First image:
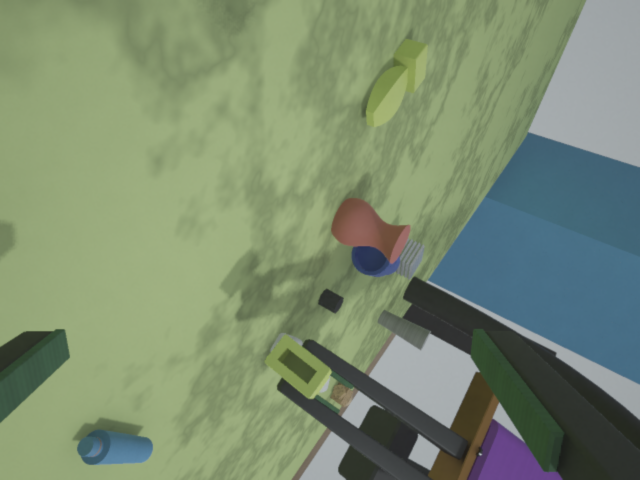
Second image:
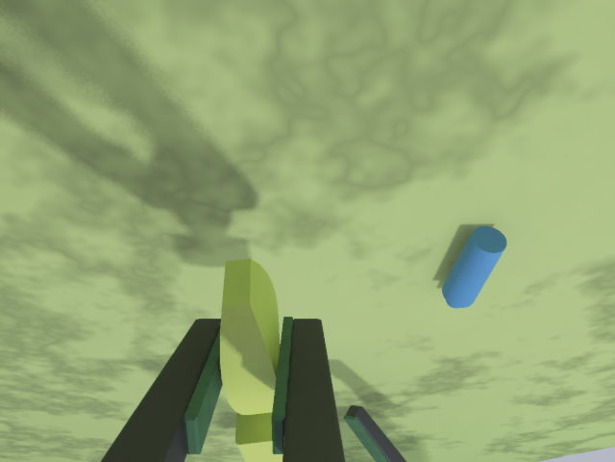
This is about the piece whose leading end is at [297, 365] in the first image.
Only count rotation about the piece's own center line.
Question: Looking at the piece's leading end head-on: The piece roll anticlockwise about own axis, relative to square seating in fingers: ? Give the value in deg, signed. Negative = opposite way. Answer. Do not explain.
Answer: -5
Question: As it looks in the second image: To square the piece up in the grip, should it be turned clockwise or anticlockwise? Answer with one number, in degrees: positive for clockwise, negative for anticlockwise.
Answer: 5
